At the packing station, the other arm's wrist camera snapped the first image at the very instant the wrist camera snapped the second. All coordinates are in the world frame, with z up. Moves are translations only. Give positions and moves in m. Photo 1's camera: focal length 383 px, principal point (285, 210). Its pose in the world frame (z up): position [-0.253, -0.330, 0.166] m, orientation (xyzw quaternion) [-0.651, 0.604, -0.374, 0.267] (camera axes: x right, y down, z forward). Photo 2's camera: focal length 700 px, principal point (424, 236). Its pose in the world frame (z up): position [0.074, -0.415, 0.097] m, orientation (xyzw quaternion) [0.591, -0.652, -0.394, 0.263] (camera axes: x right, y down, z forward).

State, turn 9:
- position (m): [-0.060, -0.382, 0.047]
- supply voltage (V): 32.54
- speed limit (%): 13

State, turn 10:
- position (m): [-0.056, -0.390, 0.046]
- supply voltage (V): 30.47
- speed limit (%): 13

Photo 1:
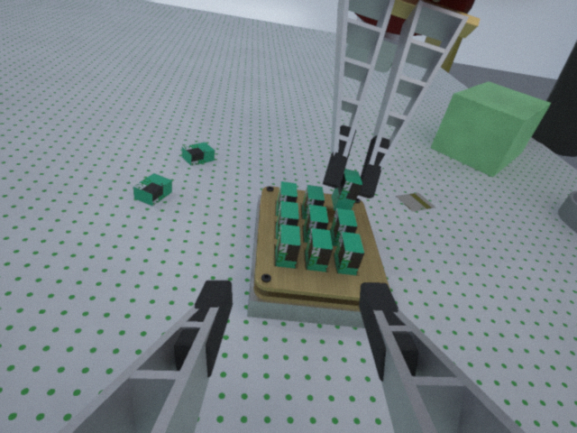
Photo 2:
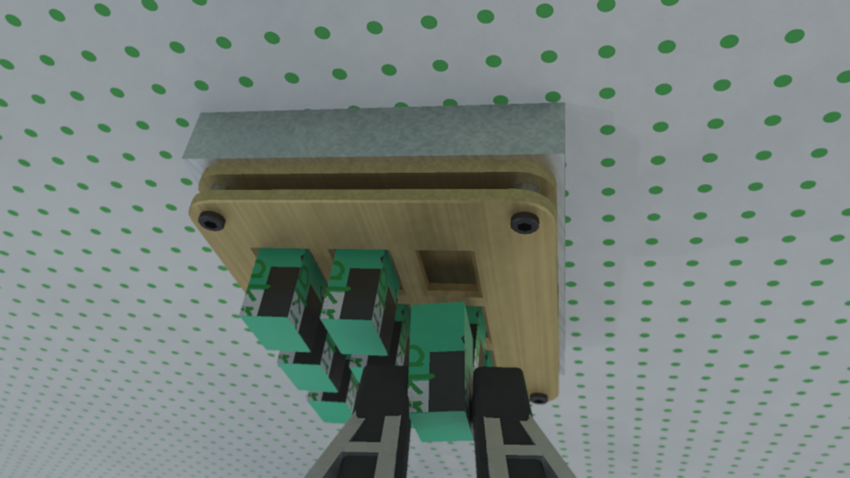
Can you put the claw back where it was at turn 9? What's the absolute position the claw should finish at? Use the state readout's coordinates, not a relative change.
[-0.060, -0.382, 0.047]

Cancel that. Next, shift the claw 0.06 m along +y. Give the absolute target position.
[-0.056, -0.330, 0.046]
